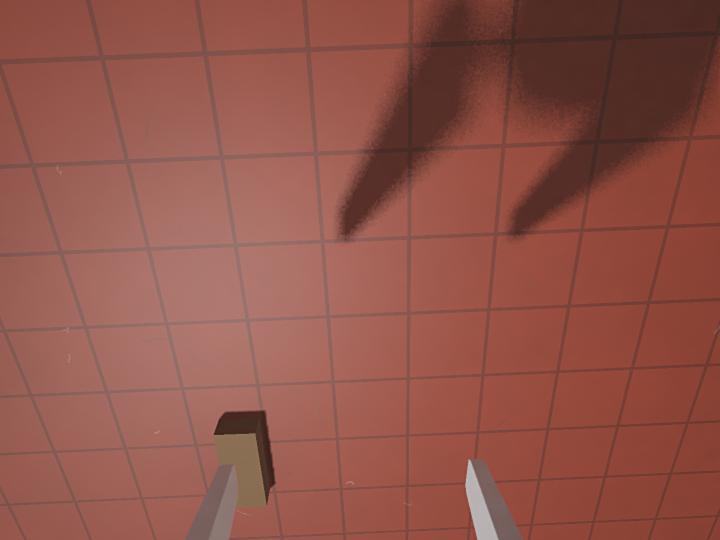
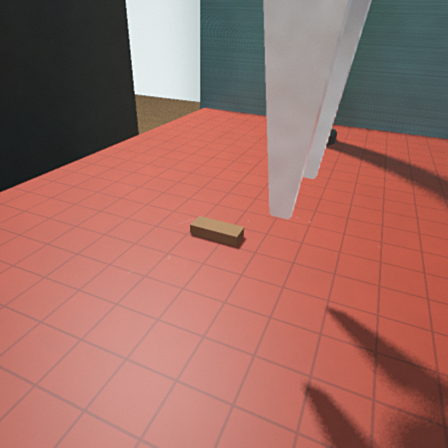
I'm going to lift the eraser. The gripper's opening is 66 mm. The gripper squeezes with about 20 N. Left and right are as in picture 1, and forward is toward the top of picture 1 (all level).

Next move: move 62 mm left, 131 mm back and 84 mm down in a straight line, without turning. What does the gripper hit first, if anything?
Nothing
